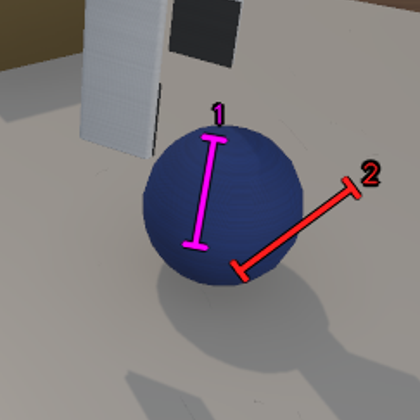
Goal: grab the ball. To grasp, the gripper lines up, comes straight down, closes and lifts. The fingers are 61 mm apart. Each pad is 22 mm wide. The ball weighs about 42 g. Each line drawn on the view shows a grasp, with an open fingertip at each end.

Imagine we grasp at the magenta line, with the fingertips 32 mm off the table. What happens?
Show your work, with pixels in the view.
Open fingertips: [195, 245] and [214, 138]
Way in: clear.
The fingers overlap it by 19 mm from their tips.
Width at the pads: 48 mm
Once gripped, the pads press on it about 10° from head-on.
Weight: about 42 g
Center of mass: [222, 206], 6 mm horizontally from the middle of where it's gripped
The pads can hold that.
Answer: It's held firmly, and lifts cleanly.
